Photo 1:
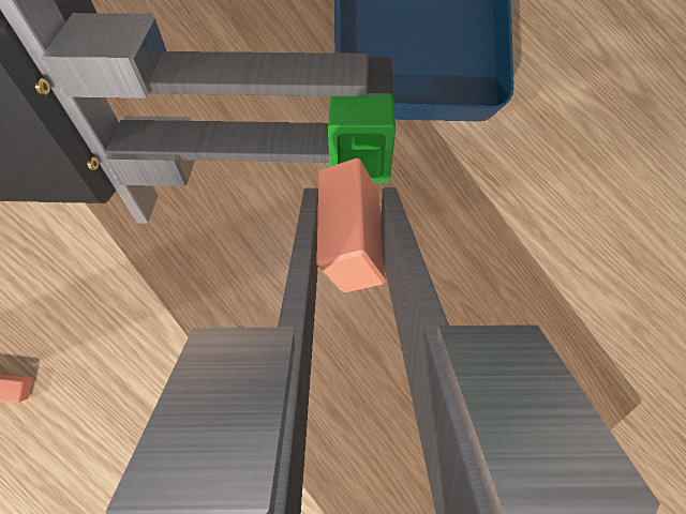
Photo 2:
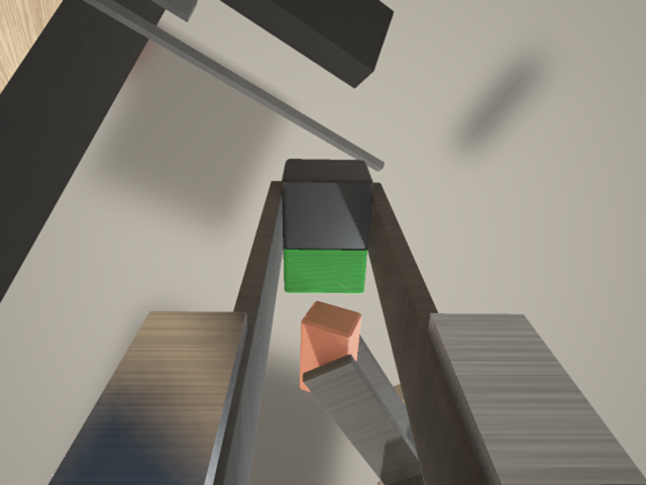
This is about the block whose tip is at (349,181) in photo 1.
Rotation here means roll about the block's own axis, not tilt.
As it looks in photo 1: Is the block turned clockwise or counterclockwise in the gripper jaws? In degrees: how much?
counterclockwise, 25°

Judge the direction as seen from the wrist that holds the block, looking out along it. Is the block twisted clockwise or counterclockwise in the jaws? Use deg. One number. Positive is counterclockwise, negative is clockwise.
25

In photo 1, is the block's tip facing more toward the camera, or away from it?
away

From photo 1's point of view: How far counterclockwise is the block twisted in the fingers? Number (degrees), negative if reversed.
25
